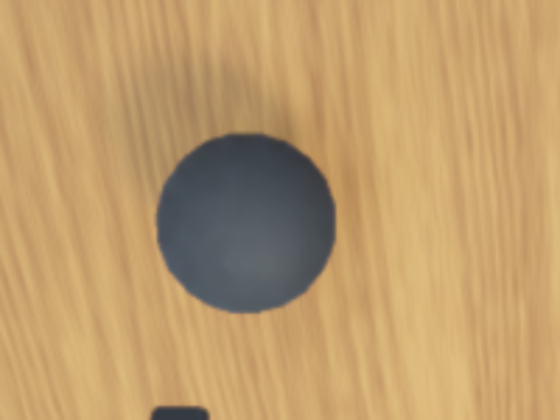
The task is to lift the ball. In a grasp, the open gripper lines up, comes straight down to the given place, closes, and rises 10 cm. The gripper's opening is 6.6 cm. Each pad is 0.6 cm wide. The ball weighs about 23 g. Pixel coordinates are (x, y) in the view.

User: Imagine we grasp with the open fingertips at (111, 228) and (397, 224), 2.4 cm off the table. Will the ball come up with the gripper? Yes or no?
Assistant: Yes
